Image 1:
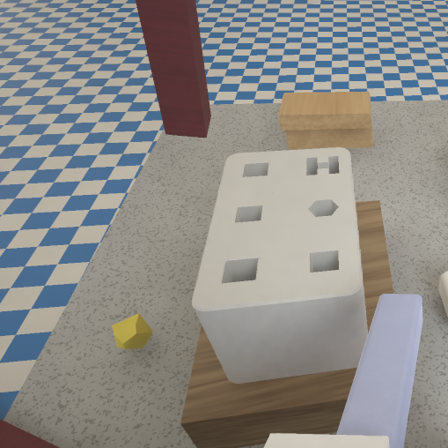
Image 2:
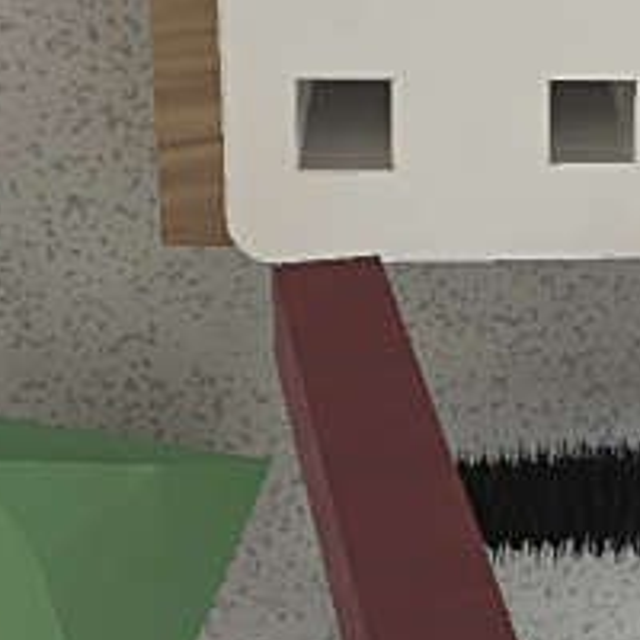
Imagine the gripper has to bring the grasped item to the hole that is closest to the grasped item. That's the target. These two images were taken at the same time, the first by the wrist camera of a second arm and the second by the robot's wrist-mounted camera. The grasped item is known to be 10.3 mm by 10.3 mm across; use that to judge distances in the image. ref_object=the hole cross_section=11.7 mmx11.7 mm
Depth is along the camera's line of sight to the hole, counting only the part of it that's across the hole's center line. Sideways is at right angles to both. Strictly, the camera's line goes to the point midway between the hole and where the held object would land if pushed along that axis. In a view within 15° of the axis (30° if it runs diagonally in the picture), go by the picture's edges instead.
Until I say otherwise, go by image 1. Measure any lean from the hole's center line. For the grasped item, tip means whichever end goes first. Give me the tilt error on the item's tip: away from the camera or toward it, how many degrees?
Away from the camera, 10°
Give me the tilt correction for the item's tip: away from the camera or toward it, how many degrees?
Toward the camera, 10°
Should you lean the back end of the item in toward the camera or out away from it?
away
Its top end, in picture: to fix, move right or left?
left
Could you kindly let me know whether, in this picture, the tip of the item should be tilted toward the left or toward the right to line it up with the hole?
The tip should be tilted toward the right.
